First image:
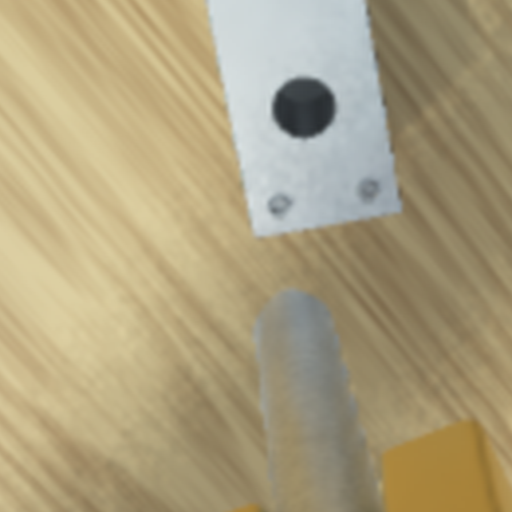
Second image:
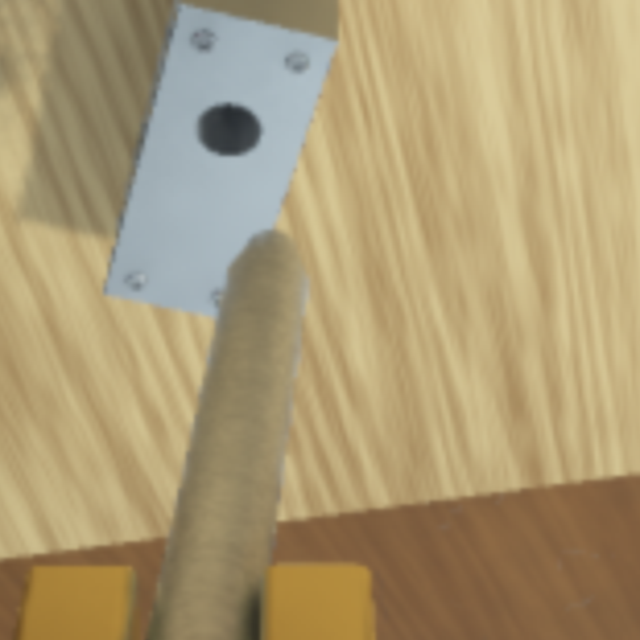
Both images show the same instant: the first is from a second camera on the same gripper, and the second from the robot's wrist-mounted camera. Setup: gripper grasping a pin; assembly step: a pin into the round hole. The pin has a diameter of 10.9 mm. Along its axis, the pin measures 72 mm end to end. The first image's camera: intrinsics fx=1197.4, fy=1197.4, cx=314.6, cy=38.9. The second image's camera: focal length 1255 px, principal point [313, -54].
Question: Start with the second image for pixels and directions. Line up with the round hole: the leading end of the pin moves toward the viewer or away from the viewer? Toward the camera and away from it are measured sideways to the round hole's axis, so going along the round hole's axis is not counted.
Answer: away

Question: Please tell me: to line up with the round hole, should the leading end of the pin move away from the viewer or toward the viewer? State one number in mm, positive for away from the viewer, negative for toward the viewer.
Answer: 14.2

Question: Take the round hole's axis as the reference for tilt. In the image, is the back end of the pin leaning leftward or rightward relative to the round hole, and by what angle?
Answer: Leftward, 5°
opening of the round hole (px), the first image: [304, 107]
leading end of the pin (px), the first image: [290, 310]
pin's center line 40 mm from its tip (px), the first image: [320, 467]
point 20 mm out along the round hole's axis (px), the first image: [306, 144]
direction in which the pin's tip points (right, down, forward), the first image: [-0.10, -0.20, 0.97]
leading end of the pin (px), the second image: [272, 248]
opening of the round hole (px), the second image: [228, 130]
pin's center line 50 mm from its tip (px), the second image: [212, 589]
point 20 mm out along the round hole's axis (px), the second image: [220, 206]
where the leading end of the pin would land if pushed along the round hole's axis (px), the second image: [282, 65]
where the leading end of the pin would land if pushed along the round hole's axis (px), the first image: [289, 195]
